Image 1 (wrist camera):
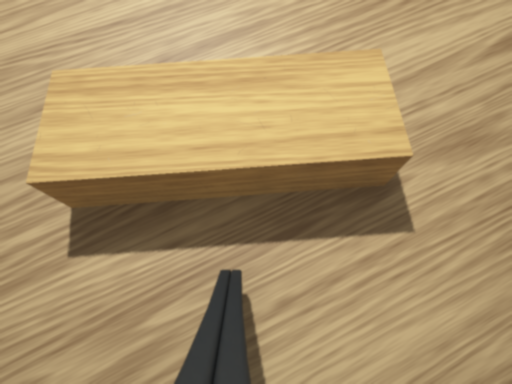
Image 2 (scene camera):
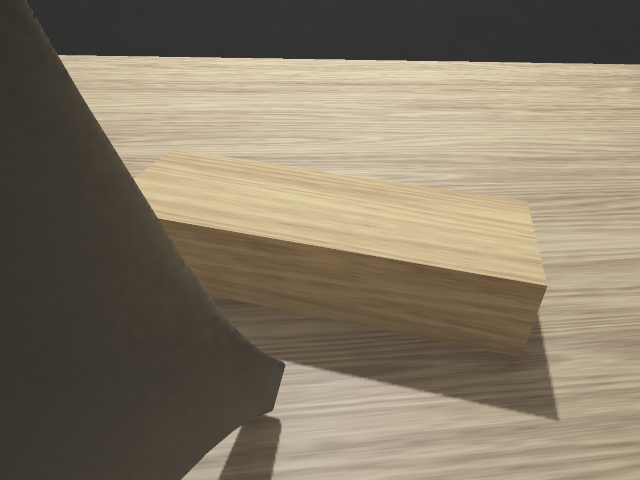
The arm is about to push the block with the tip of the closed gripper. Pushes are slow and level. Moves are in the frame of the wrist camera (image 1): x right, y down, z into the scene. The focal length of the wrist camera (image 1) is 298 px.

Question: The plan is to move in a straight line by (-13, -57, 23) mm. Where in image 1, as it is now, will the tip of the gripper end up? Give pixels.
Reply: (204, 129)

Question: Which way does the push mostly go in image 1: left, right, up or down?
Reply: up

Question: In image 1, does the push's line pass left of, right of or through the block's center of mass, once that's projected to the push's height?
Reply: Left of it

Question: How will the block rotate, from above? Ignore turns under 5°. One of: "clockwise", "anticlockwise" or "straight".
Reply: clockwise
